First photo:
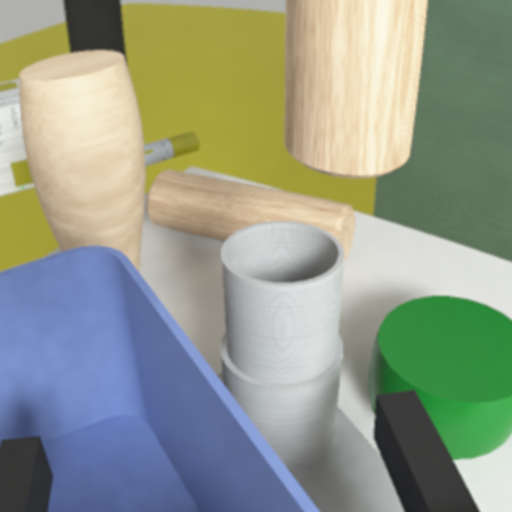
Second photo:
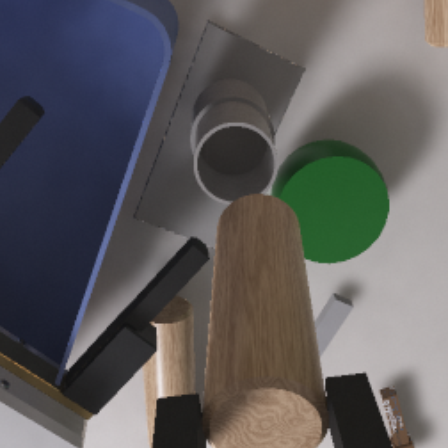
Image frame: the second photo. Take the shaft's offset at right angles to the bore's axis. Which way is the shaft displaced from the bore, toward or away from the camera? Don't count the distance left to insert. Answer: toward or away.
away
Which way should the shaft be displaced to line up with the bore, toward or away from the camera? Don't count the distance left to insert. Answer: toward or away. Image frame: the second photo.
toward
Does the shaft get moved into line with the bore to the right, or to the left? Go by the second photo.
left
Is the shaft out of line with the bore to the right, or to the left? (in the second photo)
right
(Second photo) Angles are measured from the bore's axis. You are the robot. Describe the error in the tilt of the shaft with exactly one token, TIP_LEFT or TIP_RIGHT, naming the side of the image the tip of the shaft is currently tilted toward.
TIP_RIGHT
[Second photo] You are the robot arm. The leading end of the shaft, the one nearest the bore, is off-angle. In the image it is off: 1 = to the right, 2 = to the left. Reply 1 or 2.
1
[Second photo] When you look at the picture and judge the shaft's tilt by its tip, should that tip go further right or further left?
The tip should go further left.
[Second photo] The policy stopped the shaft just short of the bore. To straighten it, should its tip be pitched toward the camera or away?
Its tip should be pitched away from the camera.
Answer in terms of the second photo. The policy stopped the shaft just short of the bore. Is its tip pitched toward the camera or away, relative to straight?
Its tip is pitched toward the camera.
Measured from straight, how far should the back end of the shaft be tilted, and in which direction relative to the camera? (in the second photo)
3°, toward the camera
